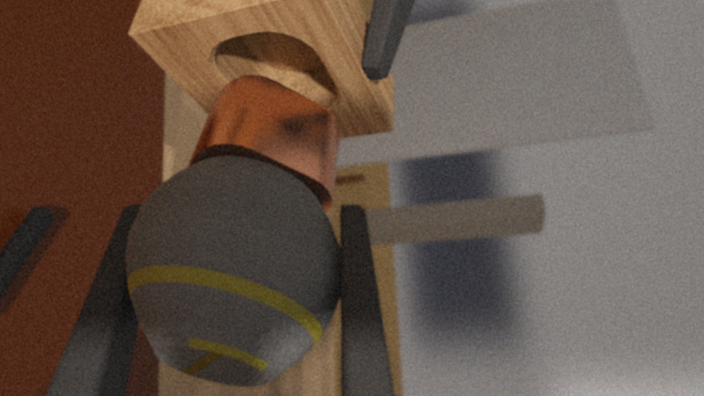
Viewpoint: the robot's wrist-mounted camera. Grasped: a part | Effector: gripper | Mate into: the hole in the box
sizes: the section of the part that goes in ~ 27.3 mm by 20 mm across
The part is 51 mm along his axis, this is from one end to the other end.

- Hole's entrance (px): [277, 82]
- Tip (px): [277, 119]
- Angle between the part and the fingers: 11°
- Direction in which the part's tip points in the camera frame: [0.10, -0.69, 0.72]
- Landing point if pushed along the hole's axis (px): [283, 77]
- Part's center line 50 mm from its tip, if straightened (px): [237, 380]
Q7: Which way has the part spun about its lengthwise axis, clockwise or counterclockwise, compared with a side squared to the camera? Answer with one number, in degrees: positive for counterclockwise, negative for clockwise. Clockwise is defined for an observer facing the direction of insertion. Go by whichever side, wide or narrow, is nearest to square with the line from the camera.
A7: -18
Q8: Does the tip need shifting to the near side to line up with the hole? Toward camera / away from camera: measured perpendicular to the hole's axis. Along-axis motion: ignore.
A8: No
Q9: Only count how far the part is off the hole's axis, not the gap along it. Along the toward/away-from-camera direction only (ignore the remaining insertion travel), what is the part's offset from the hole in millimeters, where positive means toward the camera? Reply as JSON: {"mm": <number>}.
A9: {"mm": 2}
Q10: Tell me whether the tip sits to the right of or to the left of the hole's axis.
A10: Right
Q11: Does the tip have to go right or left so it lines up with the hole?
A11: Left
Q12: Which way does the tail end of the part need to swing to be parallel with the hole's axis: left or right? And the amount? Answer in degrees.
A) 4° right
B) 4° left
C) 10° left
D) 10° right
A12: A
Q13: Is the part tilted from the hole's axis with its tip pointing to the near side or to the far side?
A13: Far side
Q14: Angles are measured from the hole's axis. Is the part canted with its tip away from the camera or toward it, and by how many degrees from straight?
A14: Tip away from the camera, 10°
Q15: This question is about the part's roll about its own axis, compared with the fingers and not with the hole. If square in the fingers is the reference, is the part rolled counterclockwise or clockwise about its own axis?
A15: Clockwise
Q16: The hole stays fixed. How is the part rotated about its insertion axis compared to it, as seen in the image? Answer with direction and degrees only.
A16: counterclockwise 38 degrees
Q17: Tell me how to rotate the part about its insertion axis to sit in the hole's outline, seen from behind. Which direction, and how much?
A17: Clockwise, 38 degrees
